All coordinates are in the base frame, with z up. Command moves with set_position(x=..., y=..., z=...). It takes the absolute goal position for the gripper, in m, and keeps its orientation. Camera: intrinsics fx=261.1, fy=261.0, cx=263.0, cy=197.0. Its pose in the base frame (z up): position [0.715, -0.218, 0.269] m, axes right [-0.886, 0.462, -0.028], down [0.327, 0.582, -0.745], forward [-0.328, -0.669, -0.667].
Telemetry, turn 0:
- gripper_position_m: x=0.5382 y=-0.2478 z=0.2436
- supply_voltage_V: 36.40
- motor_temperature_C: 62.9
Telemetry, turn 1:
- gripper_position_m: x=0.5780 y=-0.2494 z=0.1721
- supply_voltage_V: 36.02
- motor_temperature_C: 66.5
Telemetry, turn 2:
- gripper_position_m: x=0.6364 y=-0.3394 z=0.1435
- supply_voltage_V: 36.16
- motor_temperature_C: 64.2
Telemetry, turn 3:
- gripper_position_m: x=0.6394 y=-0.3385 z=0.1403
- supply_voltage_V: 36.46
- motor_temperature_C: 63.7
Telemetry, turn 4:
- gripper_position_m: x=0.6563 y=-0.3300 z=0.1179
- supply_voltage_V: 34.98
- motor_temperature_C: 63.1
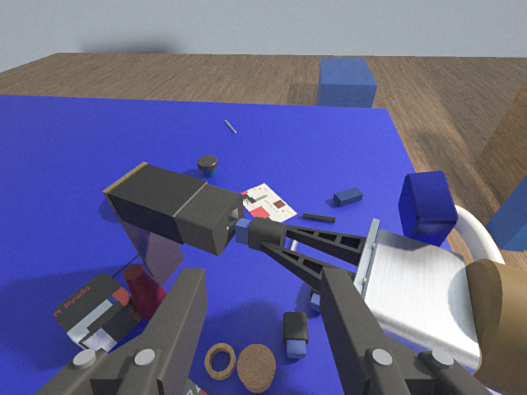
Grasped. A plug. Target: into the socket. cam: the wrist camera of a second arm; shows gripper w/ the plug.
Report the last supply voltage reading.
34.98 V
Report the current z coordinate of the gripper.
0.1179
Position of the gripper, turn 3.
x=0.6394 y=-0.3385 z=0.1403
